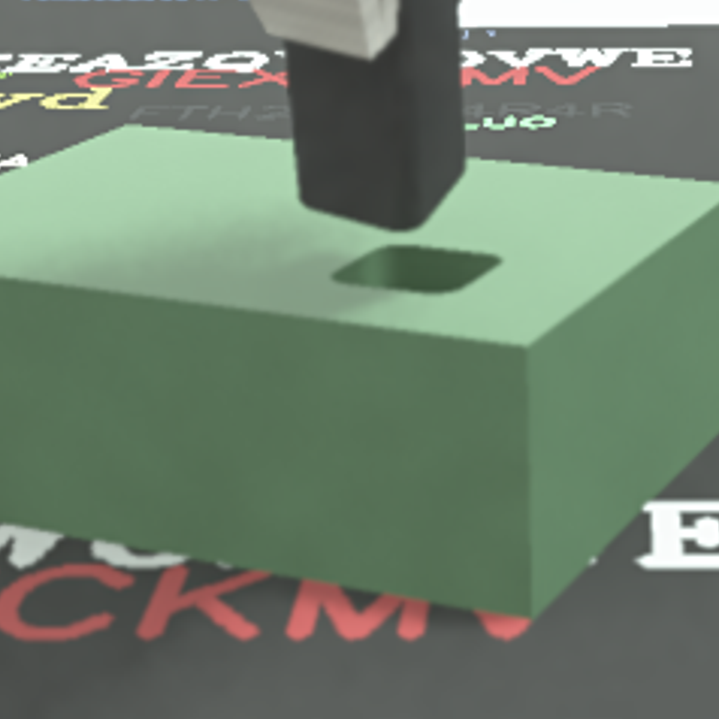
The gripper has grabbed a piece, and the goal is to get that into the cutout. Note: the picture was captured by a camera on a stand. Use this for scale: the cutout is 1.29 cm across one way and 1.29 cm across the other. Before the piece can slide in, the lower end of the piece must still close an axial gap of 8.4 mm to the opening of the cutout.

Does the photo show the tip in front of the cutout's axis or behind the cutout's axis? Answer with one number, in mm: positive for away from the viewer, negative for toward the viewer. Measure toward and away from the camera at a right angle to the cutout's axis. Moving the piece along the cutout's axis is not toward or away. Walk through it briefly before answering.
Tip at (383, 181), cutout at (417, 268)
Gap along the axis ≈ 8.4 mm
Pushed straight in, it lands at (386, 273)
Its miss has a component of 3.5 px toward the viewer
Scale that way ≈ 3.34 px/mm
Offset = 3.5 / 3.34 = 1.0 mm
=> -1.0
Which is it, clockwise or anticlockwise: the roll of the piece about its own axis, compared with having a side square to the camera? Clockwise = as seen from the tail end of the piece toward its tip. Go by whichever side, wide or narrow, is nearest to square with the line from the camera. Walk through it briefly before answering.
Across its tip, its midline runs from (321, 165) to (445, 198)
Square to the camera, that would run from (313, 186) to (452, 176)
So it's rolled about 30° clockwise
=> clockwise
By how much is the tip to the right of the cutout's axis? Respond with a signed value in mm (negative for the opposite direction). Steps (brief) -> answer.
Tip at (383, 181), cutout at (417, 268)
Gap along the axis ≈ 8.4 mm
Pushed straight in, it lands at (386, 273)
Its miss has a component of 31.1 px to the left
Scale that way ≈ 11.29 px/mm
Offset = 31.1 / 11.29 = 2.8 mm
=> -2.8
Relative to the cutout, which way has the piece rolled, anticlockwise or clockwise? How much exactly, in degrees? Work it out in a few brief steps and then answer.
Across its tip, its midline runs from (321, 165) to (445, 198)
Matched to the cutout, that would run from (321, 165) to (445, 197)
So it's rolled about 1° clockwise
=> clockwise, 1°
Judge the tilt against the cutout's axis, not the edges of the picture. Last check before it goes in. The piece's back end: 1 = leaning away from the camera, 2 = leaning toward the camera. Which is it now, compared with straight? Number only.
2
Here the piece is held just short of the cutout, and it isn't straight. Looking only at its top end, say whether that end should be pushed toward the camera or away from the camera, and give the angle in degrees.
Away from the camera, 22°
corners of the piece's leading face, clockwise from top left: (354, 128), (476, 159), (413, 238), (287, 204)
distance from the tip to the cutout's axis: 2.9 mm
